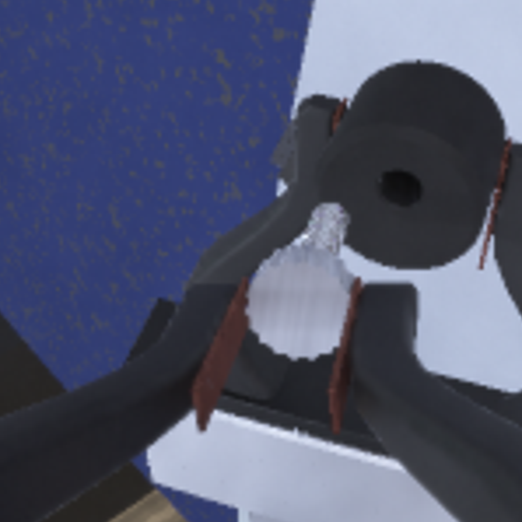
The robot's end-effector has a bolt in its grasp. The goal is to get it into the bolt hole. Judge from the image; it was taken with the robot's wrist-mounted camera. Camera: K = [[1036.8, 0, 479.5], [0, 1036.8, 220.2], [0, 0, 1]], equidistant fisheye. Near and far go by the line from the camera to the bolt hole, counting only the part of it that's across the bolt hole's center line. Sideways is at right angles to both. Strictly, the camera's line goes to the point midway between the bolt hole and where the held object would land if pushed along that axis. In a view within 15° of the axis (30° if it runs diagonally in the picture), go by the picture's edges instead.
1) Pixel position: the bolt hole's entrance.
[400, 190]

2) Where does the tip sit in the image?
[330, 219]

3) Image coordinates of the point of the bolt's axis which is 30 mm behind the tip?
[302, 300]

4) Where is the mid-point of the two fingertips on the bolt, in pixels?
[303, 295]

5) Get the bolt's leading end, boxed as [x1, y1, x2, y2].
[312, 202, 348, 235]

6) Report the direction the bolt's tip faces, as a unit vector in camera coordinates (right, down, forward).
[-0.01, -0.36, 0.93]

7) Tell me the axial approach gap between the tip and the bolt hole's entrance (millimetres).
8 mm

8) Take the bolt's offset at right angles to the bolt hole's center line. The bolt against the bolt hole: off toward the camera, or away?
away

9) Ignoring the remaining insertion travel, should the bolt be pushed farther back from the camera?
No.

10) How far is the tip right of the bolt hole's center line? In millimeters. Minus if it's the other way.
-8

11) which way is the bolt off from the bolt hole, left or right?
left

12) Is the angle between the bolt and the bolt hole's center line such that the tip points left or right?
Left

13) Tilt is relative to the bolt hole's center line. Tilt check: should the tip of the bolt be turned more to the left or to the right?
right

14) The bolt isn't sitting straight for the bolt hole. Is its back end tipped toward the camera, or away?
Toward
